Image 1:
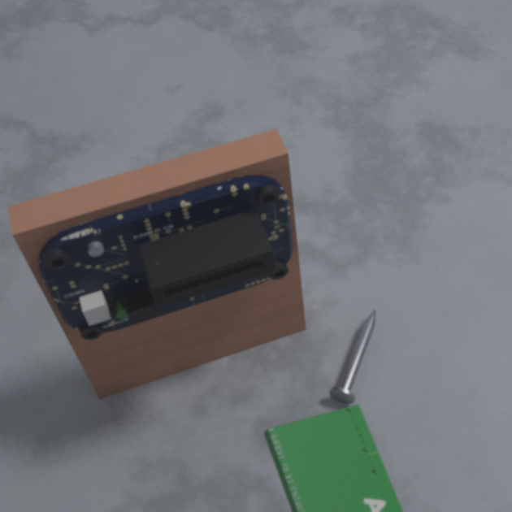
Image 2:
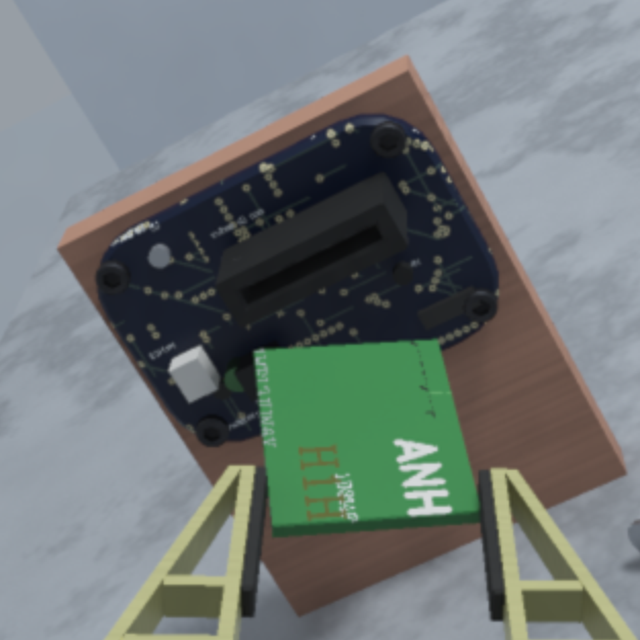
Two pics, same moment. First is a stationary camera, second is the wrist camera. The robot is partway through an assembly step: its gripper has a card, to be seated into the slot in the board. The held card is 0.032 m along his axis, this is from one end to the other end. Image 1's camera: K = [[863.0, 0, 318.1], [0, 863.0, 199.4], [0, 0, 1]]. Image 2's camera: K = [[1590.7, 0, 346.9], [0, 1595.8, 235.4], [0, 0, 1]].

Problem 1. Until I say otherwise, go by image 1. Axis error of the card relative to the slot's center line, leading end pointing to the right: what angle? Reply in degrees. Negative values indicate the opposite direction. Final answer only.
0
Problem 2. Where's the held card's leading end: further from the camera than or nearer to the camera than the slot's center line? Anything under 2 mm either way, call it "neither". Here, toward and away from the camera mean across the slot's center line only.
Nearer
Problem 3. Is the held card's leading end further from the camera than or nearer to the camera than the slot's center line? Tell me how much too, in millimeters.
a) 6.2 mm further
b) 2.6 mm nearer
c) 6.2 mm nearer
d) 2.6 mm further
b
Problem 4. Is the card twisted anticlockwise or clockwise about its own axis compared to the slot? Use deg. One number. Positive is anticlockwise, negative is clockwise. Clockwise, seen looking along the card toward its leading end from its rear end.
-29
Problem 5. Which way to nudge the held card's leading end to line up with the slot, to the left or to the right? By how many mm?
Left, 9.9 mm
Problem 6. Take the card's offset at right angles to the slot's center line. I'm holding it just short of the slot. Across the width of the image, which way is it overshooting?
To the right.
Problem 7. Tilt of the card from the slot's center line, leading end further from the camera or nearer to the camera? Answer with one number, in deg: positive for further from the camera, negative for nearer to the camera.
-14
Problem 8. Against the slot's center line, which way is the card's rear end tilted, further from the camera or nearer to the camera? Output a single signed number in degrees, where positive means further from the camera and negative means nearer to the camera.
14
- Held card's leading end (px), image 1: (312, 417)
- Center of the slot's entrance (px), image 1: (214, 279)
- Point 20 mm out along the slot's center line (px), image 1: (238, 347)
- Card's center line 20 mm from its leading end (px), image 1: (348, 510)
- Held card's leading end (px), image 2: (346, 350)
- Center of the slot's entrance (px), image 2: (310, 266)
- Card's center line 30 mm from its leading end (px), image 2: (375, 512)
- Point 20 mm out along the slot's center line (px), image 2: (303, 322)
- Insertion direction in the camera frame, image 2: [0.03, -0.39, 0.92]
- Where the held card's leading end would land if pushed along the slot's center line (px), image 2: (354, 222)
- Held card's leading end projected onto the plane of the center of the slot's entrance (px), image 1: (251, 259)
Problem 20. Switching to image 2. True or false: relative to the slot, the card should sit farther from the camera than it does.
True
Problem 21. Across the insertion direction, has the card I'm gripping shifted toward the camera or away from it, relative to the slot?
It has shifted toward the camera.
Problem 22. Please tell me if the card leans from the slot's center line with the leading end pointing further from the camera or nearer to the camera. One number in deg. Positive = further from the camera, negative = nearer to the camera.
-11
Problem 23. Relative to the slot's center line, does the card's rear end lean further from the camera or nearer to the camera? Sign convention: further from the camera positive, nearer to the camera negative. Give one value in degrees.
11
